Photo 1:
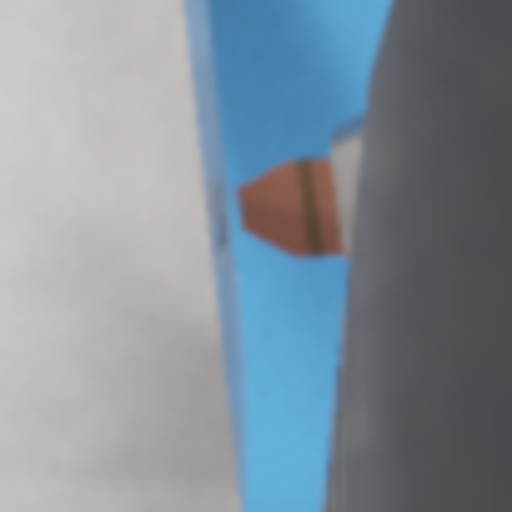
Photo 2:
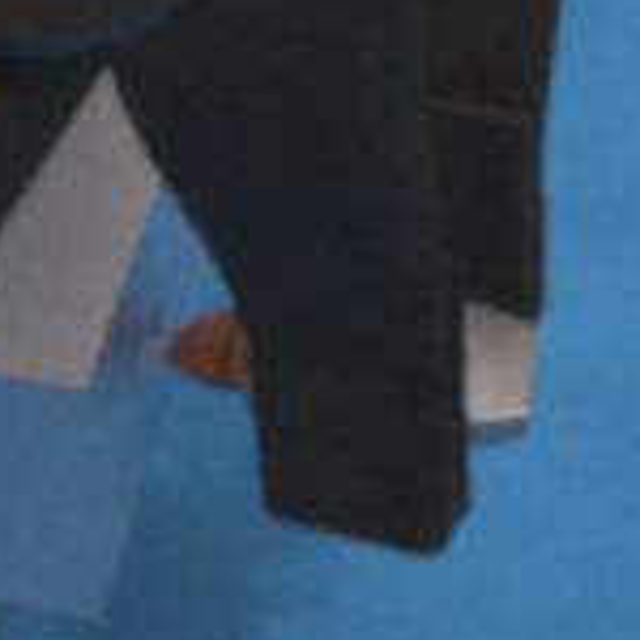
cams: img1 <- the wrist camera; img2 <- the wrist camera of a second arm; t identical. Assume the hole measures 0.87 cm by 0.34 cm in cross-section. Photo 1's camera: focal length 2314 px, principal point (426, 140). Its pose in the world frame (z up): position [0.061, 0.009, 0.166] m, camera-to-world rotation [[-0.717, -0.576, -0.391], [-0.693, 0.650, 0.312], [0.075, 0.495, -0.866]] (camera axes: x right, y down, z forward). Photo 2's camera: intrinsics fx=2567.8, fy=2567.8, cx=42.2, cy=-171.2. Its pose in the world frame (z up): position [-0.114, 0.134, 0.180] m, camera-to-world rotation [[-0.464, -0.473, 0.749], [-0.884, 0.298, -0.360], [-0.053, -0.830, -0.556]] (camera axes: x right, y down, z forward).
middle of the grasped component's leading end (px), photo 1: (239, 205)
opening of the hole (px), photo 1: (222, 229)
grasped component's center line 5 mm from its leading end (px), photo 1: (316, 198)
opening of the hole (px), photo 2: (150, 345)
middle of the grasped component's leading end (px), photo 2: (169, 350)
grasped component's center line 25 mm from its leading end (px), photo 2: (502, 378)
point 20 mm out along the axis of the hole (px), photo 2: (414, 387)
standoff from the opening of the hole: 1 mm
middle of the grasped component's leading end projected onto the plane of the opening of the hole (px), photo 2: (153, 347)
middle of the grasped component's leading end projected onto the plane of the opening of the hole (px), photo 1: (220, 206)

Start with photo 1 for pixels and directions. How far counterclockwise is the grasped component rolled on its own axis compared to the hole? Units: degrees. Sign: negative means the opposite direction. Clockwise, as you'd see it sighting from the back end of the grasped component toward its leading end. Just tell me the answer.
0

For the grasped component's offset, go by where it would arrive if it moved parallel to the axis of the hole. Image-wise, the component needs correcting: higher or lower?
Lower

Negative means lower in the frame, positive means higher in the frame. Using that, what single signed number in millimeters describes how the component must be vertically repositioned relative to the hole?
-1 mm

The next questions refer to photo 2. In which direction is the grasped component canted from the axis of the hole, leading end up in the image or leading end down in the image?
down

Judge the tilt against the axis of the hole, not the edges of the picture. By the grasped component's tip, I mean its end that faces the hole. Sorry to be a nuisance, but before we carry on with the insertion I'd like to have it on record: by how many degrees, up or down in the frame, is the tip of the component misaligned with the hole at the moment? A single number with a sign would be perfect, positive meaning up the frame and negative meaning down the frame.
-4°
